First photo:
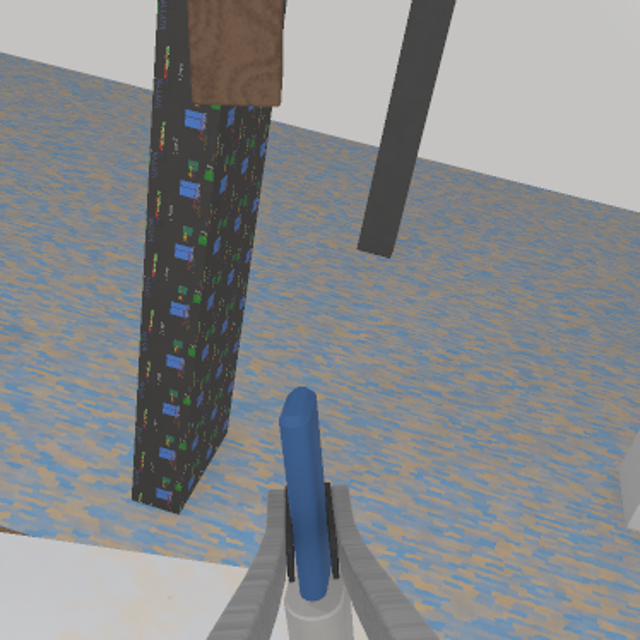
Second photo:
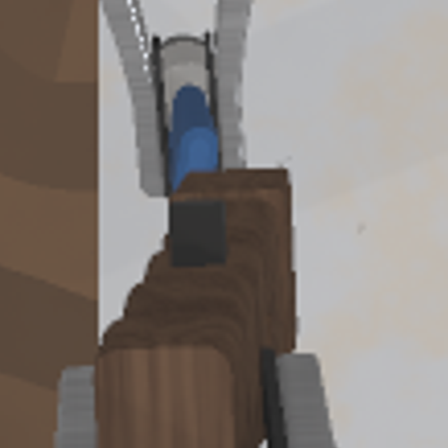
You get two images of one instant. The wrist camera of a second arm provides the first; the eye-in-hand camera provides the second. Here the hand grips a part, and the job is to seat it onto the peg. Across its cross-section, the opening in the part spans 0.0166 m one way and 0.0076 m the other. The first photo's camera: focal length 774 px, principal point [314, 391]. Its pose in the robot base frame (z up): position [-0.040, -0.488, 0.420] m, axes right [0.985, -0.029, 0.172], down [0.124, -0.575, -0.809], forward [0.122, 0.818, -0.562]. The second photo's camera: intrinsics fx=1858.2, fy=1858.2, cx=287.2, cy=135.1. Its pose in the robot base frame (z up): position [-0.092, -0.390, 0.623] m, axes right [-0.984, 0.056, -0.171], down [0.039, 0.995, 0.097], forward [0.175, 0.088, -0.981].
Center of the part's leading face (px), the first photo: [240, 89]
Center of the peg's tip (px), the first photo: [297, 401]
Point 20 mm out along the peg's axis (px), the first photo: [287, 313]
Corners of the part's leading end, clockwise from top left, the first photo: [205, 73], [282, 76], [280, 107], [191, 104]
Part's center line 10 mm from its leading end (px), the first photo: [239, 23]
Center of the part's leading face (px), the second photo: [241, 254]
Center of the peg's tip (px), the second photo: [196, 174]
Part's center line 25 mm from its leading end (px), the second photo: [228, 292]
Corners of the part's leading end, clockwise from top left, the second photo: [184, 170], [290, 166], [298, 337], [193, 341]
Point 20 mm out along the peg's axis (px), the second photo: [201, 199]
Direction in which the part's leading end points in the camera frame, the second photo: [0.04, -0.11, 0.99]
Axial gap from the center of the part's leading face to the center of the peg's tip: 61.8 mm
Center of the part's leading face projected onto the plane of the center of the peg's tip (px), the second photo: [219, 166]
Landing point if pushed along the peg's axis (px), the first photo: [278, 405]
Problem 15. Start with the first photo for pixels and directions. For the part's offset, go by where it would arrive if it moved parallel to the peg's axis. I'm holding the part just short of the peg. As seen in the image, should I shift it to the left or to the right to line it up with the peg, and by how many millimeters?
To the right, 3.9 mm
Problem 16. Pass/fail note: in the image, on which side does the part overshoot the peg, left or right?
Left
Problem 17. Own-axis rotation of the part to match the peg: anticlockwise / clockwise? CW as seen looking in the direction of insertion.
Clockwise
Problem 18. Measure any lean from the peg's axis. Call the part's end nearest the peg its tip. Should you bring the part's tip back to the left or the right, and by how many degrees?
The right, 7°
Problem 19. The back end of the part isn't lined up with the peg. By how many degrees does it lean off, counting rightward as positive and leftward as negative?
+7°
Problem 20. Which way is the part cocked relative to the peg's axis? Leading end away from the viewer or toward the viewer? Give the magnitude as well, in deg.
4° away
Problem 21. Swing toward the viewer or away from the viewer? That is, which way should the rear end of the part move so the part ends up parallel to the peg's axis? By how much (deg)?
4° away
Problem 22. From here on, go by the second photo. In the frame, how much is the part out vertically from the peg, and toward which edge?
1.3 mm, toward the top edge
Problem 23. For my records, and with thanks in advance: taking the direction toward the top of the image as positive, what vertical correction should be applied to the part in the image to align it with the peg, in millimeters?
-1.3 mm
